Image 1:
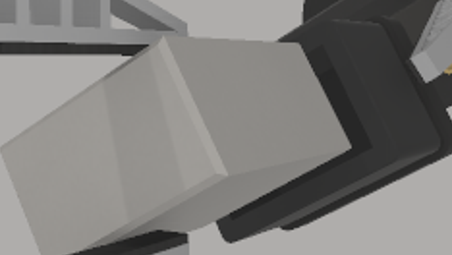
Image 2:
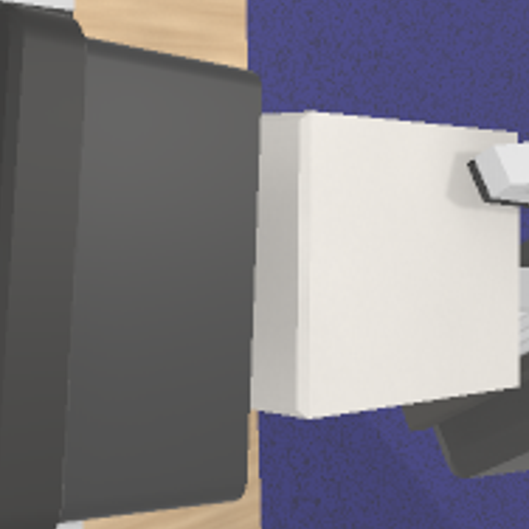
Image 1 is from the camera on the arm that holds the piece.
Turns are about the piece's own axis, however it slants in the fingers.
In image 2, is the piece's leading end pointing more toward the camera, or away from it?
Toward
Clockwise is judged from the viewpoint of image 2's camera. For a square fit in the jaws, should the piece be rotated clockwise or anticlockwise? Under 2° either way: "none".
Anticlockwise
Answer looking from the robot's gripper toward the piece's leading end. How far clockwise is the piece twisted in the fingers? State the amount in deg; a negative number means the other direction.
-29
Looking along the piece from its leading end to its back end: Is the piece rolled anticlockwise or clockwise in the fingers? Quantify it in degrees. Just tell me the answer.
29° clockwise
